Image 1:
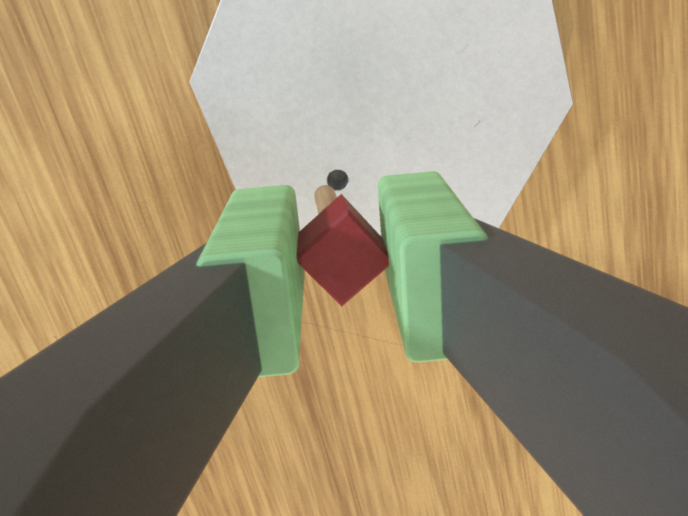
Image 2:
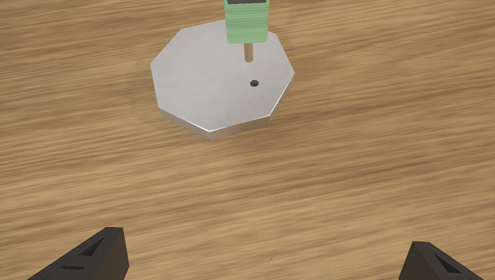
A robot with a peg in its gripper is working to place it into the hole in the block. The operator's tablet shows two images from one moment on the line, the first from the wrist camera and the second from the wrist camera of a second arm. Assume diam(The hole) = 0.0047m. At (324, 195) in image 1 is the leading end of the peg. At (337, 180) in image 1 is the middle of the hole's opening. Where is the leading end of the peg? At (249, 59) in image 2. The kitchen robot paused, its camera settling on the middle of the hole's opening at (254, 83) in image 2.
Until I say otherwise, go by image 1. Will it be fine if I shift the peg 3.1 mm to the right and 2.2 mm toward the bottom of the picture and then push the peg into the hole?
No. Swing the peg's tail end 4° to the left, pivoting on its tip. Then make that move, and push it straight in.
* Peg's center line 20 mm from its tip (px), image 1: (334, 225)
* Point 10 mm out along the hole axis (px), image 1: (339, 191)
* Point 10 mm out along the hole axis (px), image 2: (254, 70)
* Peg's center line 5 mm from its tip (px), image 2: (248, 51)
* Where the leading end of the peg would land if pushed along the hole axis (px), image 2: (249, 87)
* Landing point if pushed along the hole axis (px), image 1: (323, 170)
